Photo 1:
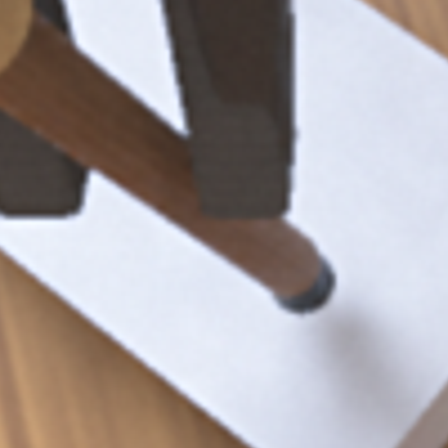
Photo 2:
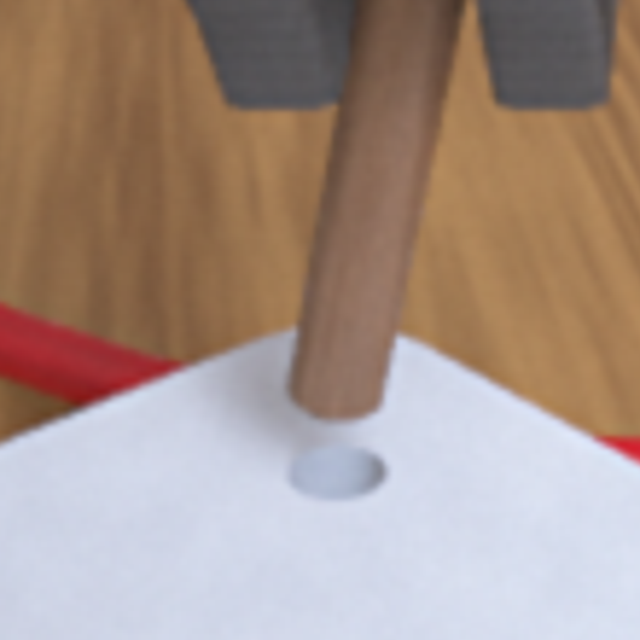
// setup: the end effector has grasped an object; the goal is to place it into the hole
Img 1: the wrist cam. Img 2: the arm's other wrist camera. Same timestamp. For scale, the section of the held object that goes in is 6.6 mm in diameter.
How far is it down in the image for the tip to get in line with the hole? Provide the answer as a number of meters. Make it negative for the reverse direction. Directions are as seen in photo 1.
0.000
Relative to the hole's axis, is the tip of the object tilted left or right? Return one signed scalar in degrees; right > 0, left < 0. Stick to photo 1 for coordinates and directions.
10
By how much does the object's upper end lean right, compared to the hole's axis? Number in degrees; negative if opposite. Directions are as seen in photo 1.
-10
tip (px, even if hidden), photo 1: (291, 266)
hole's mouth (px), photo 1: (302, 282)
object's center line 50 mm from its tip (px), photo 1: (9, 53)
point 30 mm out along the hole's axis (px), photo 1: (230, 183)
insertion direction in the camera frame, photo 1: [0.10, 0.22, 0.97]
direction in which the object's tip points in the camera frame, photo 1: [0.28, 0.22, 0.94]
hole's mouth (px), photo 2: (337, 472)
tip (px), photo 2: (334, 399)
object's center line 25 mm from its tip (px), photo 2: (397, 75)
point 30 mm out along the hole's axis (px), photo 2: (329, 75)
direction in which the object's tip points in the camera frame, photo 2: [-0.28, 0.84, 0.46]
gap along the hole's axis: 0.006 m
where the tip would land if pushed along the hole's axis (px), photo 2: (335, 471)
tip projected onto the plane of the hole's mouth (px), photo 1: (303, 282)
